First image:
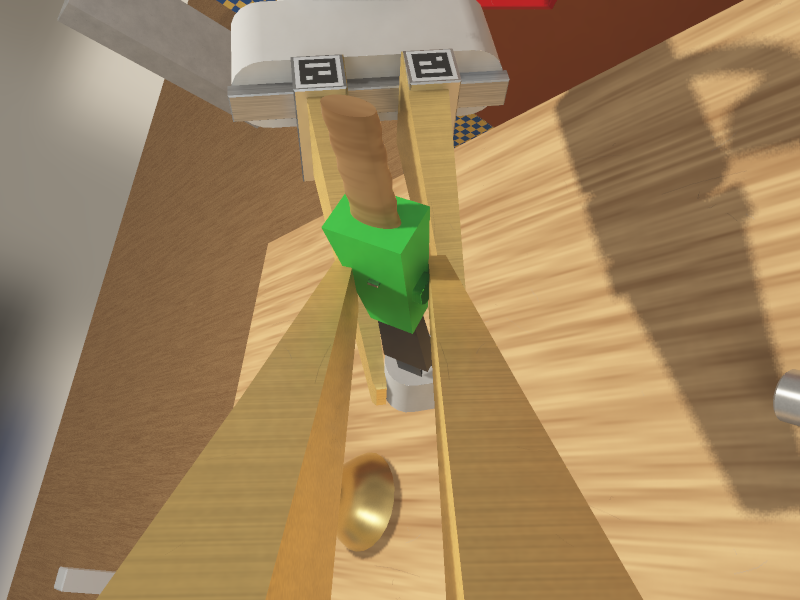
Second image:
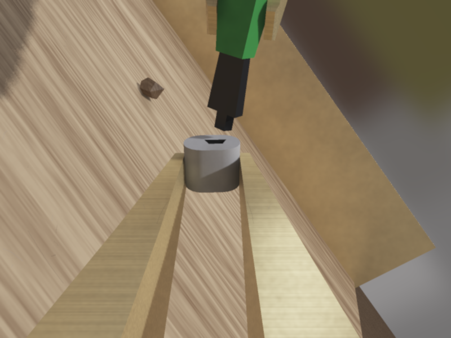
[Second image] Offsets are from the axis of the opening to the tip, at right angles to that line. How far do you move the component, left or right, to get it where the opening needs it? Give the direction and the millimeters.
2 mm left
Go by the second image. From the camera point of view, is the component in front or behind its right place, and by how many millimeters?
Behind, 3 mm
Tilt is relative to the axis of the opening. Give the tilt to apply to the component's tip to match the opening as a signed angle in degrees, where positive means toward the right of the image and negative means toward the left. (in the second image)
+10°
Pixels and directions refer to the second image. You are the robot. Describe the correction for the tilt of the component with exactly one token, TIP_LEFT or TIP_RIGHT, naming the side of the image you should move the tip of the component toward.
TIP_RIGHT
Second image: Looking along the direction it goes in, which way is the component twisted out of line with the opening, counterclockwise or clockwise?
It's twisted 38° clockwise out of line.
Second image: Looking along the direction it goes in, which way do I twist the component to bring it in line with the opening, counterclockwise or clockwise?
Twist it 38° counterclockwise.
